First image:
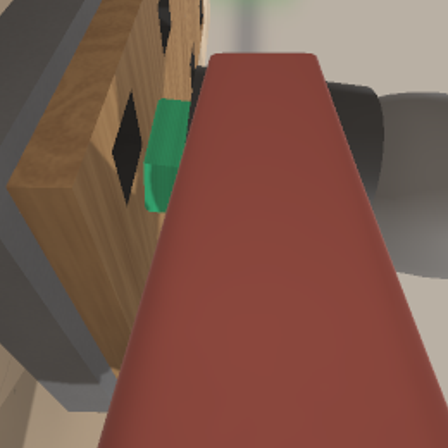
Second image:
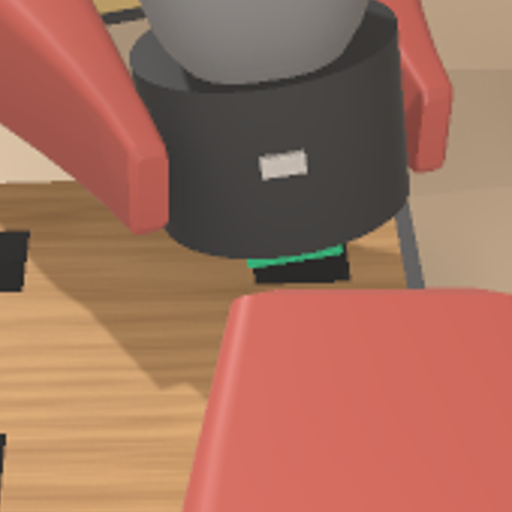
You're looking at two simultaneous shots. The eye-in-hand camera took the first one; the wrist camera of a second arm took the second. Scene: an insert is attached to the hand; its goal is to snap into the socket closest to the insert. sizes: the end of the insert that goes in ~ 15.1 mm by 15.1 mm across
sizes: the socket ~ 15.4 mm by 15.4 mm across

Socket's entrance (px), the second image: (299, 252)
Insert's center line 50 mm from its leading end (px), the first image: (407, 180)
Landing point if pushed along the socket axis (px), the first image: (130, 154)
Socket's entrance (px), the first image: (129, 147)
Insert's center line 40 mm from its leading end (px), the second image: (260, 19)
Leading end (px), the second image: (290, 233)
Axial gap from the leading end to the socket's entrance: 3.9 mm
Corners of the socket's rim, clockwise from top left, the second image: (250, 223), (342, 221), (351, 281), (254, 284)
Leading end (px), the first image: (151, 154)
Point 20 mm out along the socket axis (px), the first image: (237, 149)
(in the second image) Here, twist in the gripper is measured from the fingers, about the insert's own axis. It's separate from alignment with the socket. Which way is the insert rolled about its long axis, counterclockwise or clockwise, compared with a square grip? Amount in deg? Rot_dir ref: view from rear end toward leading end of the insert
Clockwise, 16°
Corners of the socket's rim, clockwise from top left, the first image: (131, 88), (142, 144), (127, 207), (111, 151)
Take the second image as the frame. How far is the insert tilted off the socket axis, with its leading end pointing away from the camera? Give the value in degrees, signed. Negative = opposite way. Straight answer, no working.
0
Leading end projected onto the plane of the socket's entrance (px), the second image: (290, 251)
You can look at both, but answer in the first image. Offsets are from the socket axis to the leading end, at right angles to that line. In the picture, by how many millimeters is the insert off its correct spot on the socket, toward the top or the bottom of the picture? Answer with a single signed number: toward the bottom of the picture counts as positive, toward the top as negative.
+1.1 mm
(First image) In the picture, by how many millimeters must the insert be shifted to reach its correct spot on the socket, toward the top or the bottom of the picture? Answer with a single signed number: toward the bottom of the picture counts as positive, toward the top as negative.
-1.1 mm
